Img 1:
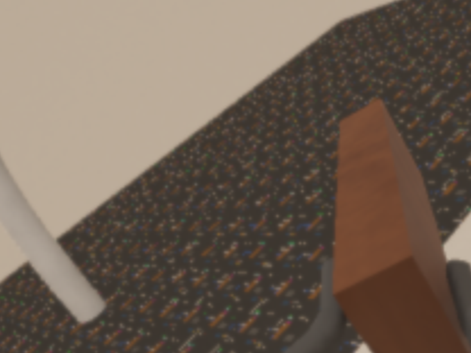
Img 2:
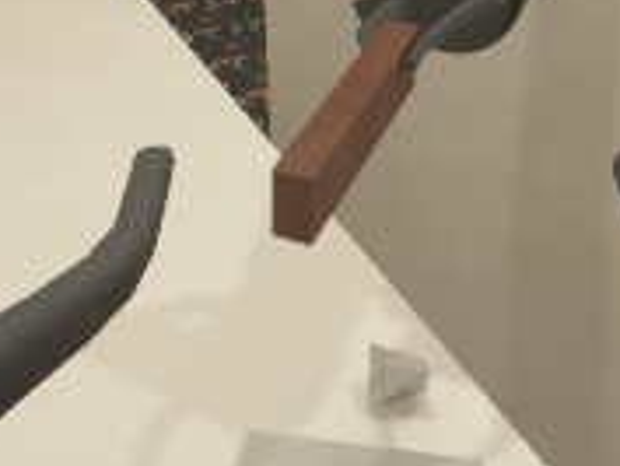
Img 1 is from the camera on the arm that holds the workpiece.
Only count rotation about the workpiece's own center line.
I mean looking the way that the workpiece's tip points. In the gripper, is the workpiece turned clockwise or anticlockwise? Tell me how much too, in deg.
Anticlockwise, 31 degrees
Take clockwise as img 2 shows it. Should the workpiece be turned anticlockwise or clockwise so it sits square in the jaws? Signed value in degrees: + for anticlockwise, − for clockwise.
31
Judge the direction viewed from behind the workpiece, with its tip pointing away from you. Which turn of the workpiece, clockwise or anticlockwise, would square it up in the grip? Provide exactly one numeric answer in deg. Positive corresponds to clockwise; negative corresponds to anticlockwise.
31
